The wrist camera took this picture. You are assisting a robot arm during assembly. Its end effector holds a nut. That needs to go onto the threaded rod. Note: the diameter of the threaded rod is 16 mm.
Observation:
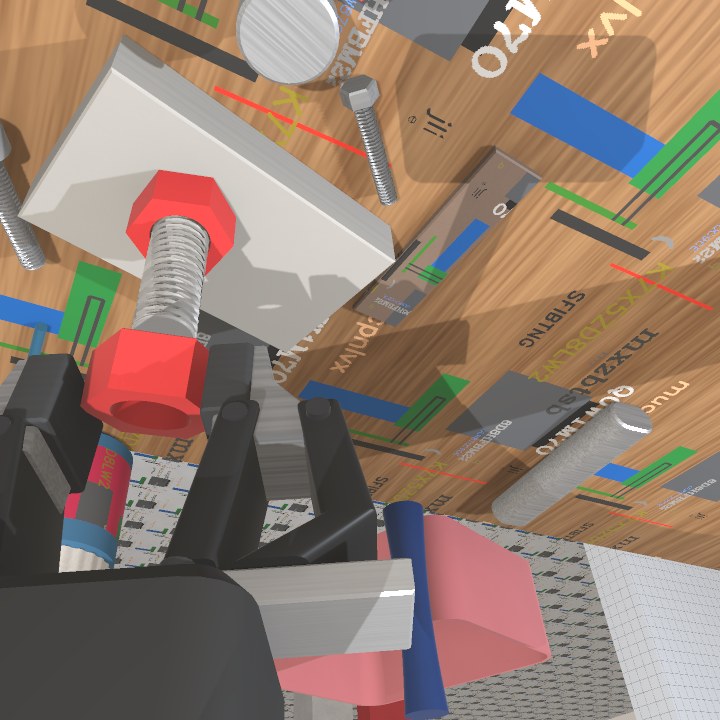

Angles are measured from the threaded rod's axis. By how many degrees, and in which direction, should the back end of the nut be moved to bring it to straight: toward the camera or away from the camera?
15°, toward the camera
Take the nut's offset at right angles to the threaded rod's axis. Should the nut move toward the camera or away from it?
away
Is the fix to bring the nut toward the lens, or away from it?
Away from the lens, 8.5 mm.
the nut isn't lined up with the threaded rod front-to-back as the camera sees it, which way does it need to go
back, away from the camera
